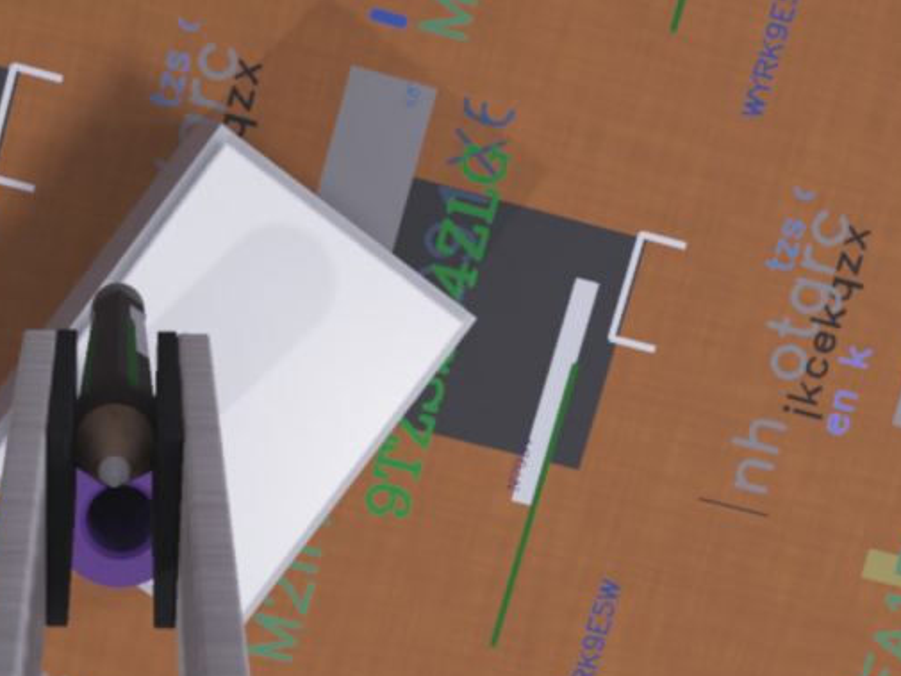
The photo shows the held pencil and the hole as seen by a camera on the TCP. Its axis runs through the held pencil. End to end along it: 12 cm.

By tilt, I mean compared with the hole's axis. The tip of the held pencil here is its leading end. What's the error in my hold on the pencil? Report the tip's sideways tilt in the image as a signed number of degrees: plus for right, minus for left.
3°
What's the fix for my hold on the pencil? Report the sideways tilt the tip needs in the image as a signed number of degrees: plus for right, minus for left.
-3°
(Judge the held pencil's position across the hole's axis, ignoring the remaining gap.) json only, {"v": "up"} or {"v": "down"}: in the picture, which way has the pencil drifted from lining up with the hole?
{"v": "up"}
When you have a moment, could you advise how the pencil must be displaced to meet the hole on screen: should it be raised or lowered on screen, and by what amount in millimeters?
Lowered, 38.1 mm
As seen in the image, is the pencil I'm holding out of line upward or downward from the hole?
upward
